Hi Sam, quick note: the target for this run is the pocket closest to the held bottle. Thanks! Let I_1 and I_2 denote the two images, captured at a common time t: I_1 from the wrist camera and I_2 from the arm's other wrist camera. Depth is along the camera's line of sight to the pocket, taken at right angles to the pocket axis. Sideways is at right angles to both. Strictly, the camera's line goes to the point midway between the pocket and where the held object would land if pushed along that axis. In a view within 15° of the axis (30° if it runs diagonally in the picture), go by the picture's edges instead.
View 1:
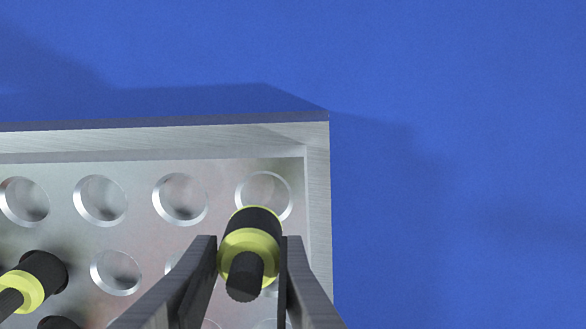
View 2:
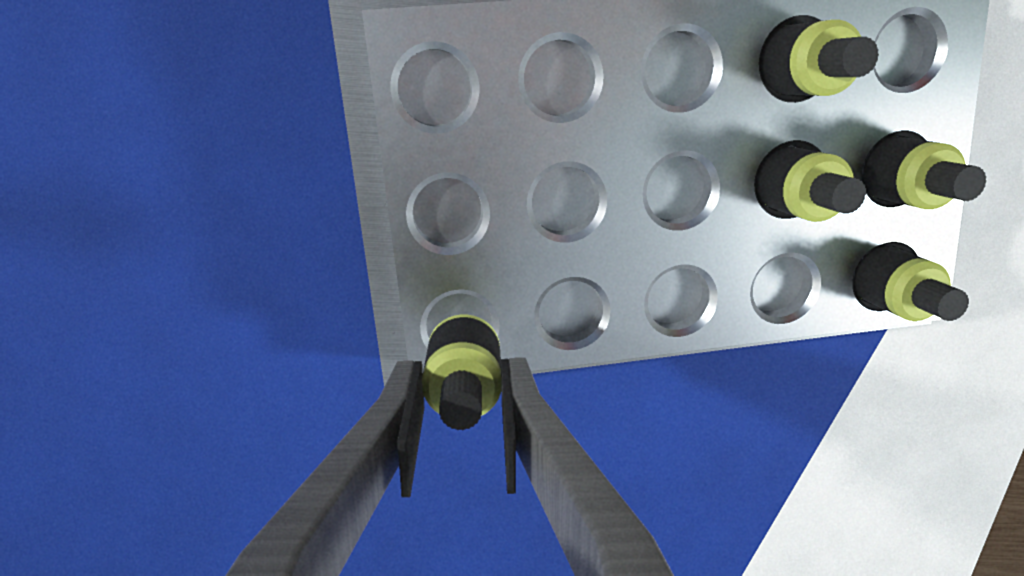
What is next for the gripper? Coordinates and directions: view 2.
Swing the held bottle's tail end 6° to the right, pivoting on its leading end. Shift the held bottle 2.9 mm further from the camera. Then push it straight in.
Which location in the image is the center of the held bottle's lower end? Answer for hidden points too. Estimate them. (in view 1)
(255, 228)
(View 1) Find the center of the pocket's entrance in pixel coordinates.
(264, 198)
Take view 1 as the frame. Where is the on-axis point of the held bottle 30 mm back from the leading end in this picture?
(247, 268)
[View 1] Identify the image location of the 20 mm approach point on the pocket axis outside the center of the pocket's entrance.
(256, 218)
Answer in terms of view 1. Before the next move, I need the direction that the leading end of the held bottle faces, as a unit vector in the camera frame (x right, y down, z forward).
[-0.01, -0.27, 0.96]
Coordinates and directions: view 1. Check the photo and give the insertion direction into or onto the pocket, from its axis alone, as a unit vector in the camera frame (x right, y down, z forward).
[0.09, -0.30, 0.95]
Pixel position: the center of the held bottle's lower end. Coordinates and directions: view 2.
(464, 345)
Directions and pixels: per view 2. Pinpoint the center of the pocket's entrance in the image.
(460, 327)
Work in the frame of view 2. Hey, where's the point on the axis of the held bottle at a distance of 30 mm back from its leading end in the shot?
(461, 392)
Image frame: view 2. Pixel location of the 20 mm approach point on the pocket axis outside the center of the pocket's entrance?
(464, 350)
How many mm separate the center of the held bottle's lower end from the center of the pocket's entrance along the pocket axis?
22.8 mm
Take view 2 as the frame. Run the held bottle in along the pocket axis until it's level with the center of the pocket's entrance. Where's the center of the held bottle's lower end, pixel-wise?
(459, 319)
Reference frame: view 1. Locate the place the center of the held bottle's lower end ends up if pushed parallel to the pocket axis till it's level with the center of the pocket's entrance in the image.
(264, 204)
